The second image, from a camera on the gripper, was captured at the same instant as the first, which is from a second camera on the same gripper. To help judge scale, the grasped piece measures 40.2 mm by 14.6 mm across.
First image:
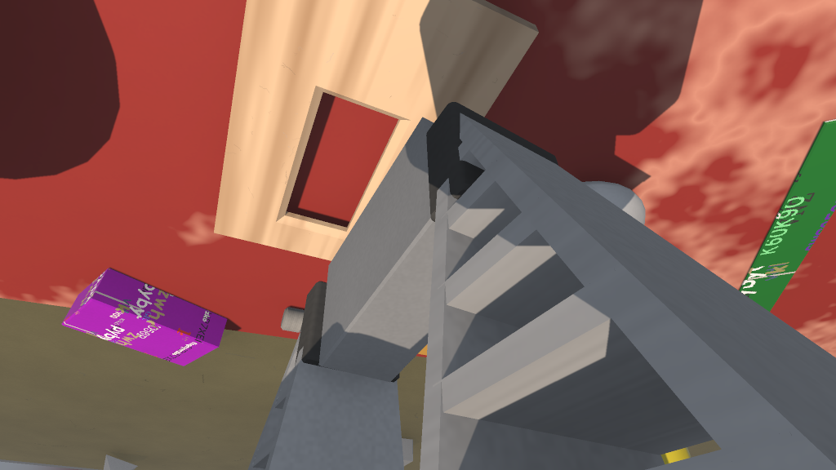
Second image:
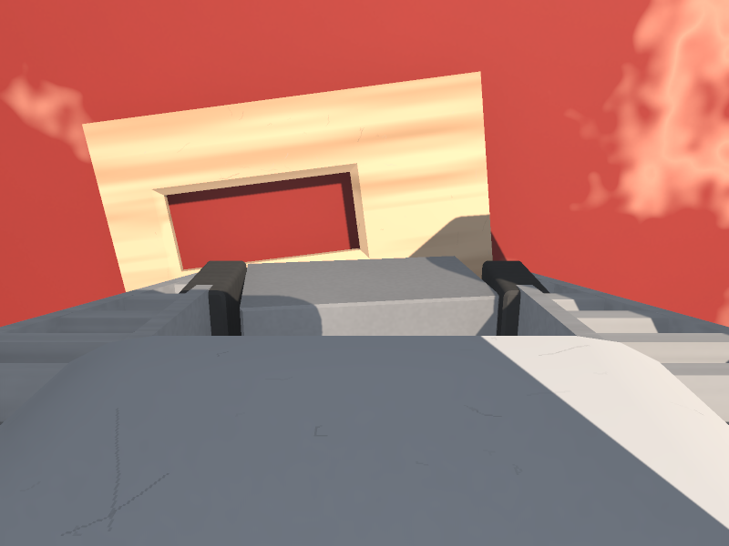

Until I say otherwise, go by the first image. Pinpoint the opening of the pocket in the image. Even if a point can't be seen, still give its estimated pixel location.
(336, 176)
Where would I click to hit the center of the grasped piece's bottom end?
(401, 212)
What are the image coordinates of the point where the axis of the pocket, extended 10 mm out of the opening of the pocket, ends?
(331, 202)
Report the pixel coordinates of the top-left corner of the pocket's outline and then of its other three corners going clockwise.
(322, 95), (400, 124), (346, 235), (283, 219)
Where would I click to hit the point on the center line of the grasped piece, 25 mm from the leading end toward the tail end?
(410, 309)
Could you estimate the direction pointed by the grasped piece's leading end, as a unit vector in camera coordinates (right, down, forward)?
[-0.08, -0.66, 0.75]
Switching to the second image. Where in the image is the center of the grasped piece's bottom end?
(353, 294)
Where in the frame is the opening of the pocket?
(262, 224)
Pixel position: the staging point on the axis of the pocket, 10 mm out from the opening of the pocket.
(254, 234)
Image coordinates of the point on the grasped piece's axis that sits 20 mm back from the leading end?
(368, 332)
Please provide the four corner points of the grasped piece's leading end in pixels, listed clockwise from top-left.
(250, 265), (451, 257), (448, 321), (254, 332)
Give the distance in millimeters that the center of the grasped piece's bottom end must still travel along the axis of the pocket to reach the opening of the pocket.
28.2 mm
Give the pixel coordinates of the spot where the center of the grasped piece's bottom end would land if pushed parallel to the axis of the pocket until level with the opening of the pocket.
(355, 256)
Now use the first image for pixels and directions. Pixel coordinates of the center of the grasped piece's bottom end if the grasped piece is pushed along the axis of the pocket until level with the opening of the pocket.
(402, 129)
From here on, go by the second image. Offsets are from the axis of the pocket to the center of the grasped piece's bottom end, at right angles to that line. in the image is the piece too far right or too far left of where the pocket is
too far right
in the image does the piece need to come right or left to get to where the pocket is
left
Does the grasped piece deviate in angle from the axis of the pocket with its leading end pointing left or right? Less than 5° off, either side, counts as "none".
Left
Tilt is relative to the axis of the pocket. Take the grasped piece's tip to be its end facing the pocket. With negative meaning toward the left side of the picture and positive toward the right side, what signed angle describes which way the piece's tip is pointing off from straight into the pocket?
-8°
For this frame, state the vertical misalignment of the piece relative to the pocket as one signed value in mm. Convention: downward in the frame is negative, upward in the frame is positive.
-8.0 mm
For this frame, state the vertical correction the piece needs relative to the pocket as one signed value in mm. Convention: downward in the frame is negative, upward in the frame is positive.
+8.0 mm
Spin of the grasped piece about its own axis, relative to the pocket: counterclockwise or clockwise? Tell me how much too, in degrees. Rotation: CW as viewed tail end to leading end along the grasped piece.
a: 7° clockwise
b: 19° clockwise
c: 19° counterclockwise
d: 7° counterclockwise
a
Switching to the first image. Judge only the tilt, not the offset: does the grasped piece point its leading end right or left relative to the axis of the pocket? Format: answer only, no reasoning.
Left
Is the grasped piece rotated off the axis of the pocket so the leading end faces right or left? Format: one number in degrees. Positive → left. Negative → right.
+2
